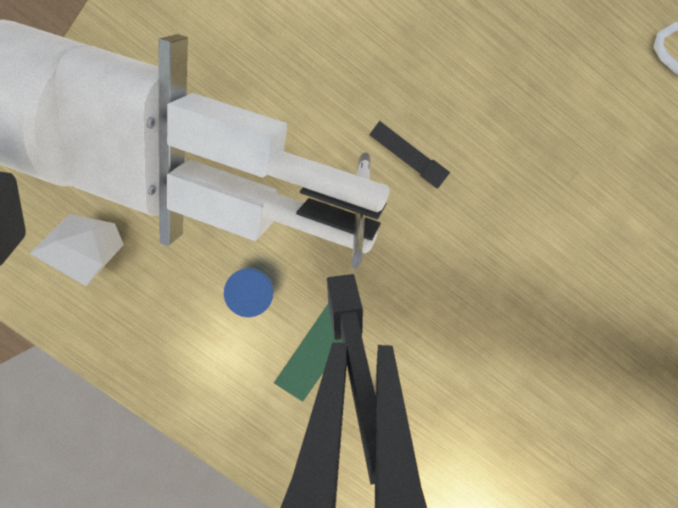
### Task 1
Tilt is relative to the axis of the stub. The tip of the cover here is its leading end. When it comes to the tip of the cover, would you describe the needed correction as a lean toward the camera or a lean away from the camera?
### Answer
Away
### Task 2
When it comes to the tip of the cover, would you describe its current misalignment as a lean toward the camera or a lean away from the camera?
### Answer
Toward
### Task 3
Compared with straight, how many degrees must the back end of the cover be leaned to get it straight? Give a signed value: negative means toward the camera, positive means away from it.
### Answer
-9°
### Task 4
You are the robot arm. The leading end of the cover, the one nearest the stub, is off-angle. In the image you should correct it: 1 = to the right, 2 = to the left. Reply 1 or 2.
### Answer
1
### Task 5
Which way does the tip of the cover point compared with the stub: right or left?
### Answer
Left
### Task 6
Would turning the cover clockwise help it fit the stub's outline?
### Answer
Yes.
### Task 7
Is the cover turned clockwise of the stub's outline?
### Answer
No.
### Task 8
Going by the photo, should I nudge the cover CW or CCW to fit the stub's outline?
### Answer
Nudge it 13° CW.
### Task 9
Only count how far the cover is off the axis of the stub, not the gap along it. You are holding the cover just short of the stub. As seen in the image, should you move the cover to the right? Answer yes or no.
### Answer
Yes
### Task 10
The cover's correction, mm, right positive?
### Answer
5 mm
